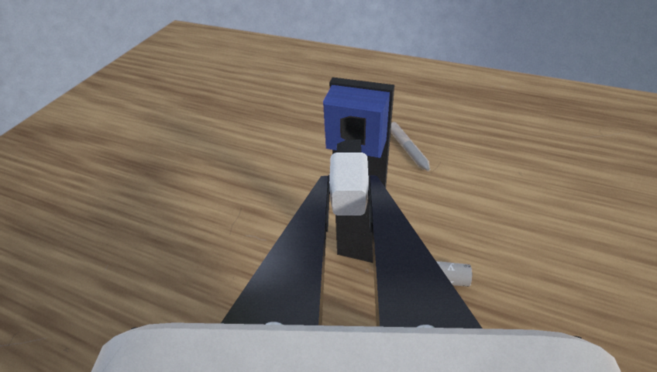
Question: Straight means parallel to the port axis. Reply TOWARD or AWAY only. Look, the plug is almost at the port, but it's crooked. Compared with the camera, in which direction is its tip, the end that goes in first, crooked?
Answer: AWAY
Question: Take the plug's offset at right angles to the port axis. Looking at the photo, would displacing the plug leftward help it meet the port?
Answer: Yes
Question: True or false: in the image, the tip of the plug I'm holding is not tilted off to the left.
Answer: False
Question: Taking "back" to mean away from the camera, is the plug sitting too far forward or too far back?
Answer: too far forward
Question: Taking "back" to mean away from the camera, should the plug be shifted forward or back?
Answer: back
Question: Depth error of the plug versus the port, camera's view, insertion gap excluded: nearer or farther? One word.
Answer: nearer
